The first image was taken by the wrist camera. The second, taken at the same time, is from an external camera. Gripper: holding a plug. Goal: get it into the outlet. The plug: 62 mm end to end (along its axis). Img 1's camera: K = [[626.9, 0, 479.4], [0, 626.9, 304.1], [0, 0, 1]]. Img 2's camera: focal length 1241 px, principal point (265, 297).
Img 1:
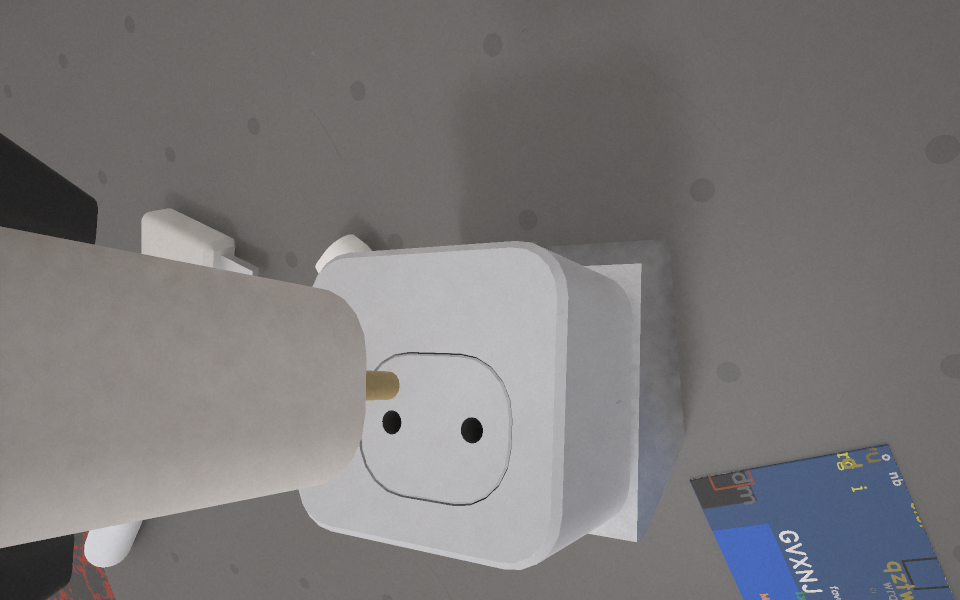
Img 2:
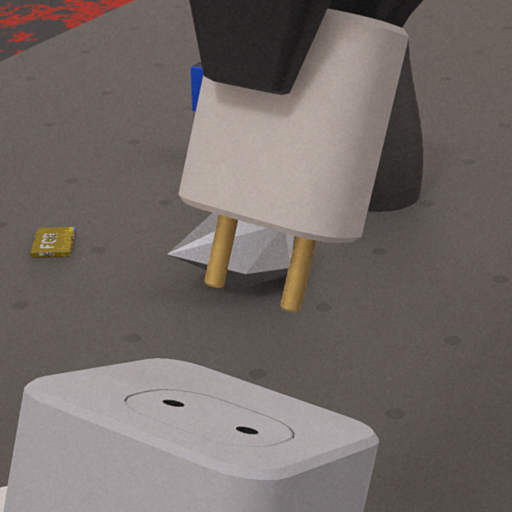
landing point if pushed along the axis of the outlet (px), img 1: (430, 385)
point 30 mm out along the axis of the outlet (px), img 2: (237, 279)
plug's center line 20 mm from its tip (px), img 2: (271, 206)
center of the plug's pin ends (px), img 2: (251, 297)
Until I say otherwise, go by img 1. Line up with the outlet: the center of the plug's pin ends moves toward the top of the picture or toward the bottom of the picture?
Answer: down
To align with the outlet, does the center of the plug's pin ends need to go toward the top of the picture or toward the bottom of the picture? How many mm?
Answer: down, 8 mm
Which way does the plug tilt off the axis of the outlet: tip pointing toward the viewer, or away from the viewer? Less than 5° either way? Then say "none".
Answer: none
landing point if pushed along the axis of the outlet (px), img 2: (228, 411)
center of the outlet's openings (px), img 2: (209, 416)
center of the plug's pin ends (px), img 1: (342, 385)
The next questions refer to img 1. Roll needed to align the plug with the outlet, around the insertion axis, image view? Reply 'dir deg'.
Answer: cw 3.0
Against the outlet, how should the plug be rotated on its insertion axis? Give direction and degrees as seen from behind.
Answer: Clockwise 3.0°
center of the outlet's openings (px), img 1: (430, 426)
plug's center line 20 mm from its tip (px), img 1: (244, 385)
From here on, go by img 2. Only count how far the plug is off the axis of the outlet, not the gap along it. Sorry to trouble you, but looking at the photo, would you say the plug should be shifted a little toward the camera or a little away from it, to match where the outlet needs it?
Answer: toward
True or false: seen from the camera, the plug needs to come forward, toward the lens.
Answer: True
